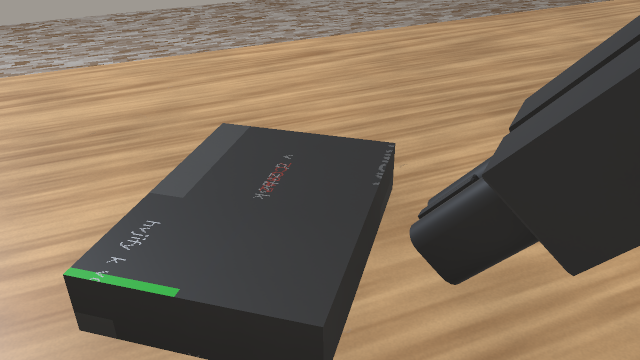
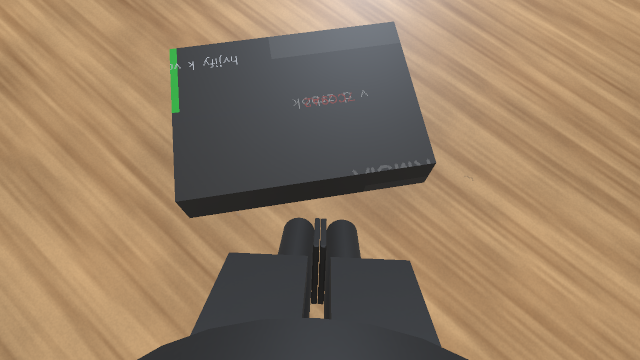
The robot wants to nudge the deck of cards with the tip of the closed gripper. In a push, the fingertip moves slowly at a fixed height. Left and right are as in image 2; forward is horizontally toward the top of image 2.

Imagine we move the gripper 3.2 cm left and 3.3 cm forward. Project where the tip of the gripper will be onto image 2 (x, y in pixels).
[236, 160]

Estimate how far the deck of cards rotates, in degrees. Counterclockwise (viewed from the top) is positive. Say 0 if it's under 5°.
-25
